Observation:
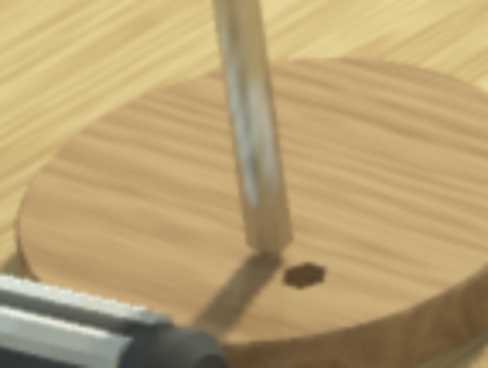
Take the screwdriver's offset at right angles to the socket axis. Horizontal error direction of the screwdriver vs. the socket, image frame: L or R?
L

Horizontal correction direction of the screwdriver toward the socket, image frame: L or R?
R

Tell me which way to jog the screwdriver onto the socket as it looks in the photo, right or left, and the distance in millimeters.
Right, 4.7 millimeters

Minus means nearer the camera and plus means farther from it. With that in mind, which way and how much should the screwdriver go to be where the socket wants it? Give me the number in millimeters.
-8.4 mm

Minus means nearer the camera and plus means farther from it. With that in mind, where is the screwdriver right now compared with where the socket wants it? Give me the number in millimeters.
+8.4 mm
